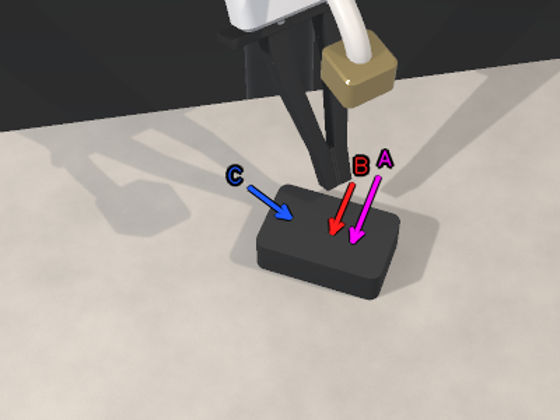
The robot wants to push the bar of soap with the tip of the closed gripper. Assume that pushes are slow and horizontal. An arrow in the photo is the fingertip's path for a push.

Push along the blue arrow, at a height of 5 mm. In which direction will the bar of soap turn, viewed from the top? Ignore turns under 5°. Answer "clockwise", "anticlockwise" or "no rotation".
no rotation
